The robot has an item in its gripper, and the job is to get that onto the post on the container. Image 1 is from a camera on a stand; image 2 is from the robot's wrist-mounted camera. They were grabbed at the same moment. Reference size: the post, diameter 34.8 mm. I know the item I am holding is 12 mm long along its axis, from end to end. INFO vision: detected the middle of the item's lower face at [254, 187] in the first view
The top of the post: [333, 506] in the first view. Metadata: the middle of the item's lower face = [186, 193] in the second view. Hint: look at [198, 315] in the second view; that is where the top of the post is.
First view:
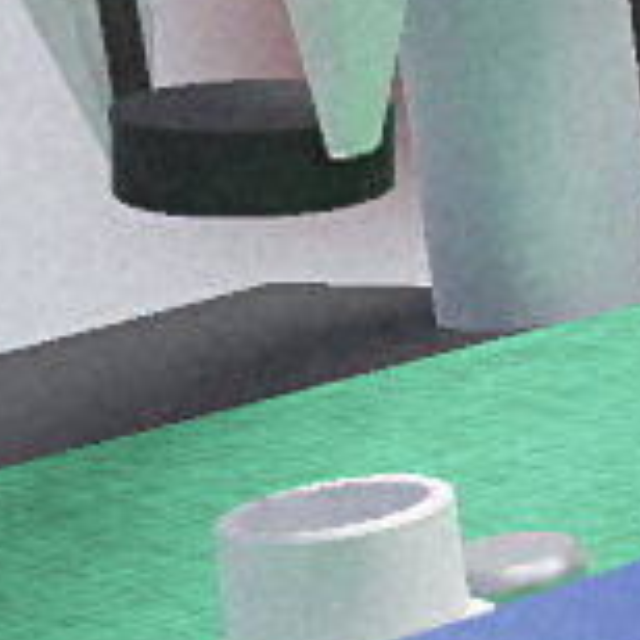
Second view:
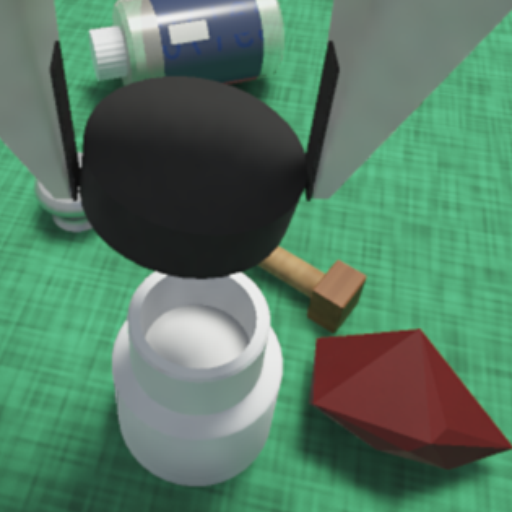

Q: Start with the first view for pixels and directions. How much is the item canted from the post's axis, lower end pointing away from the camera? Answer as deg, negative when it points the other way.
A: +6
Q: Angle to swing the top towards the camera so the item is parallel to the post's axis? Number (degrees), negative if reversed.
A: -6
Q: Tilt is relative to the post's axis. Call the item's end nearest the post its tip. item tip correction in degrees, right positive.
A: 6
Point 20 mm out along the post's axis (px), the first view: [315, 369]
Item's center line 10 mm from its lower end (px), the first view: [253, 118]
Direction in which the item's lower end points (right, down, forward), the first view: [0.00, 0.99, 0.14]
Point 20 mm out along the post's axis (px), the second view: [200, 265]
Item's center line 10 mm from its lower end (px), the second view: [195, 155]
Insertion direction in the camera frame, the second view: [0.00, 0.68, 0.73]
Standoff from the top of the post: 47 mm
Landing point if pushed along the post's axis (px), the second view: [184, 328]
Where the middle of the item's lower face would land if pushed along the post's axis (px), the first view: [298, 511]
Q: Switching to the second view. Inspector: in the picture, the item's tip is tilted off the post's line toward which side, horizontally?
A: Left
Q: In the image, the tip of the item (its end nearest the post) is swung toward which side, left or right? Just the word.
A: left
